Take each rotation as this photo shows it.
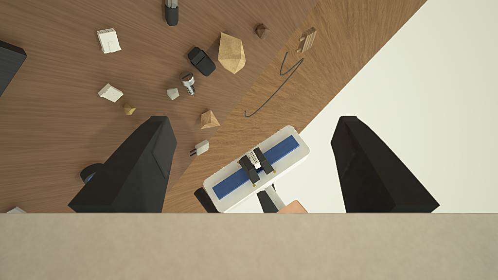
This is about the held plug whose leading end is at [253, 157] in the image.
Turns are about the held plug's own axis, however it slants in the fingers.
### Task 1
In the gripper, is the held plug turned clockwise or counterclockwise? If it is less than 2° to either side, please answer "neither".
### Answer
Clockwise
